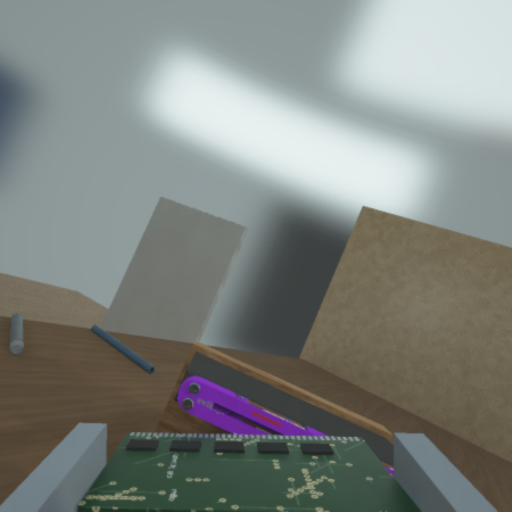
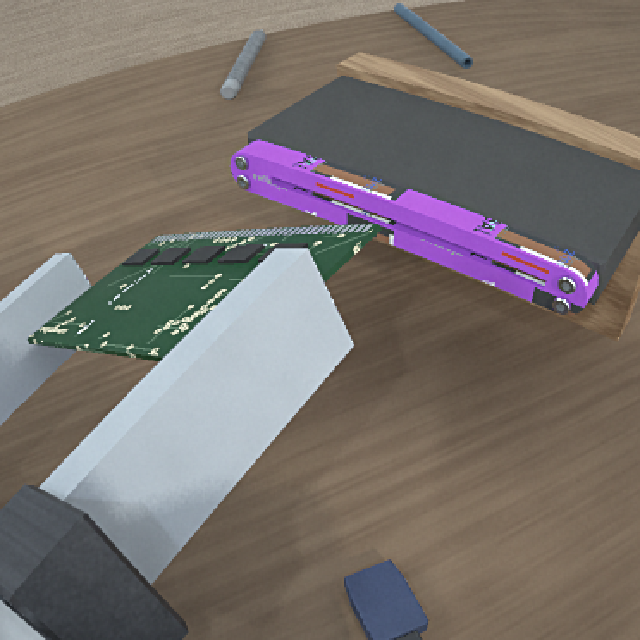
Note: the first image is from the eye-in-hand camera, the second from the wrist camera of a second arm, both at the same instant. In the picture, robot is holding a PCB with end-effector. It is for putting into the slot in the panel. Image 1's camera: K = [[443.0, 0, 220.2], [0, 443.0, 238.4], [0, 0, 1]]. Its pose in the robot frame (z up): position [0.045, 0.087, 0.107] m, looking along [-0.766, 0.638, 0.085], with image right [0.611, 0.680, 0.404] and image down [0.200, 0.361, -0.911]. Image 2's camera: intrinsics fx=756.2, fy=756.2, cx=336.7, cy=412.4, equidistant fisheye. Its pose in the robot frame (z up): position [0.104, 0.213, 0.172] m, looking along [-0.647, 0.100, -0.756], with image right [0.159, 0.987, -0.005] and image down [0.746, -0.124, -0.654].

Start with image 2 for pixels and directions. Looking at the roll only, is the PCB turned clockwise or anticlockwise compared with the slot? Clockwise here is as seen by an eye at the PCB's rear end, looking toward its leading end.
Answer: Anticlockwise

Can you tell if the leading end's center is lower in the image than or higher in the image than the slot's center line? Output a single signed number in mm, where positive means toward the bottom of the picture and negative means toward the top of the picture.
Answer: -22.8

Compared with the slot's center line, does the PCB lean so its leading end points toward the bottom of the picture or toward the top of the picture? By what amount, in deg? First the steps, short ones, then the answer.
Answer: Leading end at (253, 231)
50 mm back along its center line: (113, 347)
If it were straight, that would be at (113, 345)
The difference has a component of 1.8 px toward the bottom of the picture
At about 4.46 px/mm, that's 1.8 / 4.46 = 0.4 mm
Its rear end leans asin(0.4 / 50) = 0° that way
=> 0°

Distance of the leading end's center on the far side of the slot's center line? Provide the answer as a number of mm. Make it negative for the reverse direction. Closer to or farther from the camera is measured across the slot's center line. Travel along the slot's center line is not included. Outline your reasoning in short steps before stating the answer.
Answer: Image 2: leading end at (253, 231), slot at (397, 225)
Image 1: leading end at (243, 436), slot at (307, 449)
Let g be the gap along the axis, d the offset away from image 2's camera, and s the offset downward in image 2
s ≈ -22.8 mm
In image 2 it looks 27.7 mm out along the axis: 0.69 g + 0.72 d + 0.06 s = 27.7
In image 1 it looks -18.6 mm across the axis (right is positive): -1.0 d + 0.02 s = -18.6
Solving: g = 23.2 mm, d = 18.1 mm
=> 18.1
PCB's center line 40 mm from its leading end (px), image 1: (247, 490)
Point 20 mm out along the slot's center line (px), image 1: (317, 470)
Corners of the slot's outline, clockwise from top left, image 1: (216, 403), (403, 490), (401, 496), (214, 409)
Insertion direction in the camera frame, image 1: [0.02, 0.10, 0.99]
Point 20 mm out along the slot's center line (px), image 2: (355, 264)
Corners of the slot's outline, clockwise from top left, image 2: (273, 177), (542, 278), (540, 287), (274, 184)
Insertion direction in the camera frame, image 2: [0.56, -0.63, 0.54]
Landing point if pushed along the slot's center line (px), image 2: (306, 190)
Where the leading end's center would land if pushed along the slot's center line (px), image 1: (241, 417)
